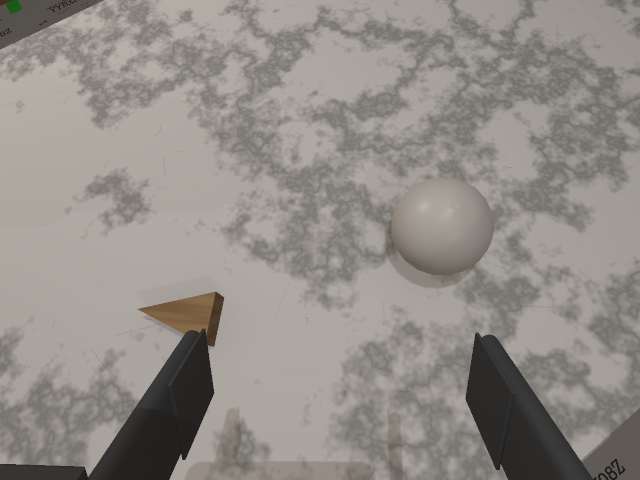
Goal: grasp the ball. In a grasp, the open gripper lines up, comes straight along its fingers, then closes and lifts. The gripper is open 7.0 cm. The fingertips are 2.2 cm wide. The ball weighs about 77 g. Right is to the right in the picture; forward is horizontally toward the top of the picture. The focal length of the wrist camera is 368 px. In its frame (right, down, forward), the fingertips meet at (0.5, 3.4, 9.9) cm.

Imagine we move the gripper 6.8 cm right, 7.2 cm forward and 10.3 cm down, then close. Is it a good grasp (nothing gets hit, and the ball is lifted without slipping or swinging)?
No

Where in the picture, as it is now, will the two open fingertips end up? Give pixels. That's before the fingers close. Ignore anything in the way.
(391, 239) and (511, 240)

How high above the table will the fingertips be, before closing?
4.8 cm

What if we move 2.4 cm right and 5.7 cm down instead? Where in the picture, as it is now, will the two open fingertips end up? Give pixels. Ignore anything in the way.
(310, 366) and (481, 369)

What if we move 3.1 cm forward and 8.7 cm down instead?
(270, 305) and (404, 306)
